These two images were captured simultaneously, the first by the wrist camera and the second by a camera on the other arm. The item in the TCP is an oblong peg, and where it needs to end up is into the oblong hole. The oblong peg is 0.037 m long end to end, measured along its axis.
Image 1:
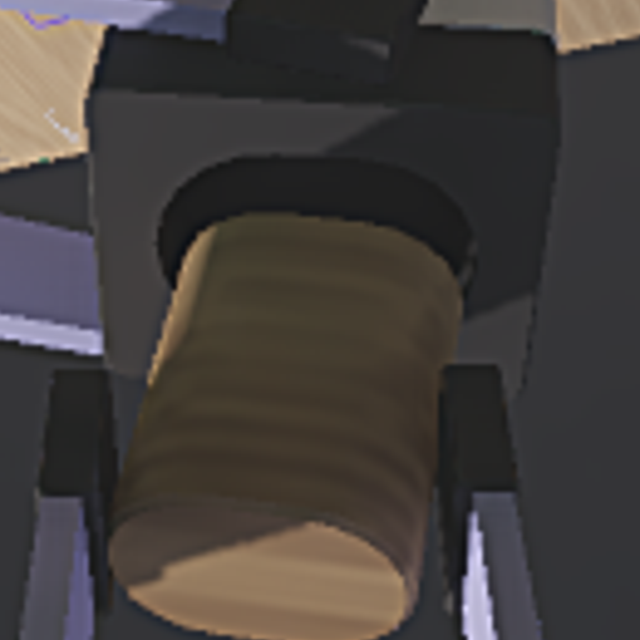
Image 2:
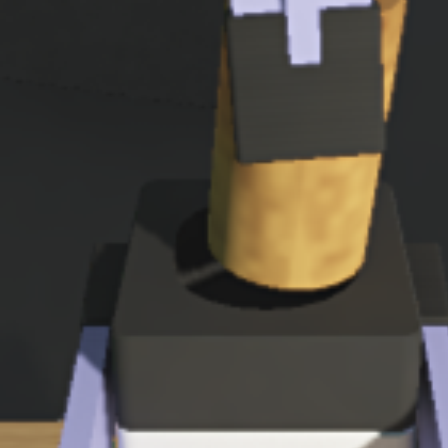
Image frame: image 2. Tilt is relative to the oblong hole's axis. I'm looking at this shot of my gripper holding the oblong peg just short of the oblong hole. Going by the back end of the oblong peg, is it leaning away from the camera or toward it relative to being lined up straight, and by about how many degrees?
Toward the camera, 5.2°
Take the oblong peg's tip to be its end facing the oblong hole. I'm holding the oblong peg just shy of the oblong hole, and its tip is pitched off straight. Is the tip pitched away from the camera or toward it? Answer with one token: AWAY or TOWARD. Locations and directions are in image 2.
AWAY
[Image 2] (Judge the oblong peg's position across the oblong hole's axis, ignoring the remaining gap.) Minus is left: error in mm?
2.6 mm
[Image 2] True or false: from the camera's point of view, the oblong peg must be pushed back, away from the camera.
False
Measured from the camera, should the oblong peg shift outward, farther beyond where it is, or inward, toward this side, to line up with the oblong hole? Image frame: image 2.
Inward
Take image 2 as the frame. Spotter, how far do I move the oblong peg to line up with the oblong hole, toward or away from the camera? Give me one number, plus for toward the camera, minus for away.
+1.0 mm
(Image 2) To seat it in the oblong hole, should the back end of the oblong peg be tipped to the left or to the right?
left
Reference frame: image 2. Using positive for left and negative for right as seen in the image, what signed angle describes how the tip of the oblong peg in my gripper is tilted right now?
5.4°
